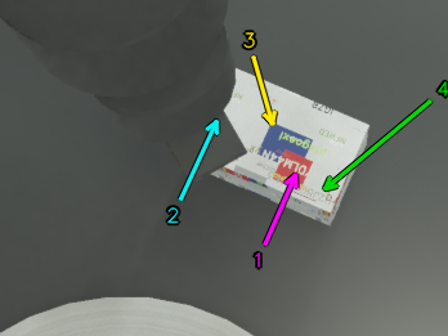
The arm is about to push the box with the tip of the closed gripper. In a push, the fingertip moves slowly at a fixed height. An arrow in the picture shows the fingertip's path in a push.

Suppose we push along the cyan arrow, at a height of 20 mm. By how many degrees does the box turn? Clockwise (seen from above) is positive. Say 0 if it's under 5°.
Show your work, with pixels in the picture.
The push goes from [180, 199] to [216, 121].
In the picture, it goes mostly up.
The center of mass is at [276, 146].
The push's line passes left of the center of mass.
Pushing up, left of the center of mass, turns it clockwise.
Answer: 31
